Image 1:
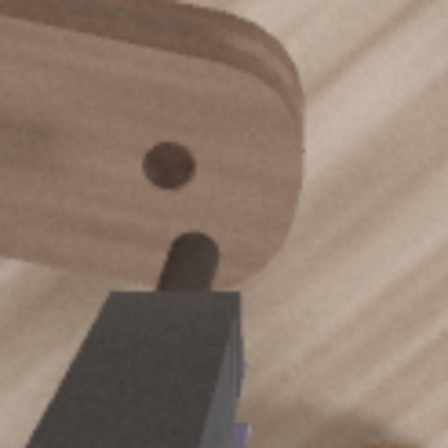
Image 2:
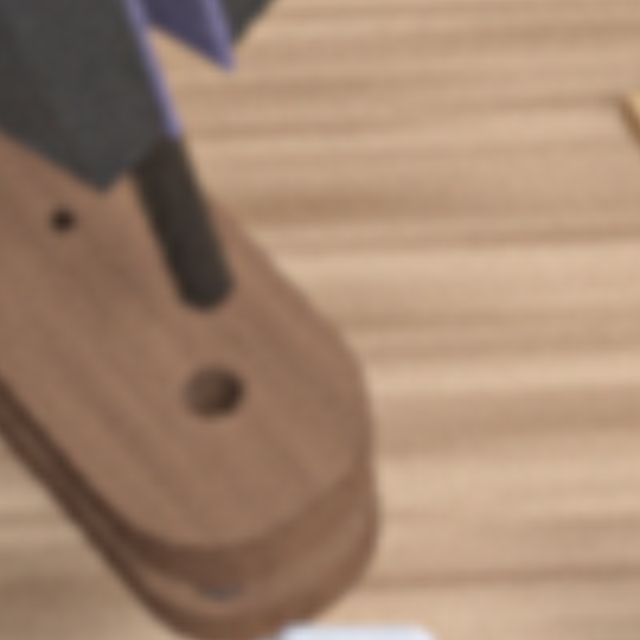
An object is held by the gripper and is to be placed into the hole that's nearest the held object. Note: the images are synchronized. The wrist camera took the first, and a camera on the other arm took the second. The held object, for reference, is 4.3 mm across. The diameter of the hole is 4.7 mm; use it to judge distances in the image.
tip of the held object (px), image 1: (194, 255)
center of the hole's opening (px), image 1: (167, 167)
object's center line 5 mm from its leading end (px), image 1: (186, 279)
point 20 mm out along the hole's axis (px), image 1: (153, 240)
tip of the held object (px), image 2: (204, 285)
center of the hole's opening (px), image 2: (211, 389)
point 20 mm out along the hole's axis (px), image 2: (180, 244)
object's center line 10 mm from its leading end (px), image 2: (172, 200)
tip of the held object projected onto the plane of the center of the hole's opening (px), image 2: (234, 425)
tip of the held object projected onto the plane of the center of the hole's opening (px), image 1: (204, 181)

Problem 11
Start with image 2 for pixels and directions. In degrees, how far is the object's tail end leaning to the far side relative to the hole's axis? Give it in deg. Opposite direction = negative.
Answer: +2

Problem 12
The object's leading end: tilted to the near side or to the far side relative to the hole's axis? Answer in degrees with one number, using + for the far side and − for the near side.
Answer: -2

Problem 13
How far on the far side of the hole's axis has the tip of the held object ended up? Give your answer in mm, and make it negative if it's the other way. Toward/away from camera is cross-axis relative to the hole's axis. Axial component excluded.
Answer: -4

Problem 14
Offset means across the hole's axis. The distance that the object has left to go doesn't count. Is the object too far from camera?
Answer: No

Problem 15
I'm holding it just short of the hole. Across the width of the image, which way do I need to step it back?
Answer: To the left.

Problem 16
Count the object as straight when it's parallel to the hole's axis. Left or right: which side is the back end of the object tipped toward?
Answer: Left
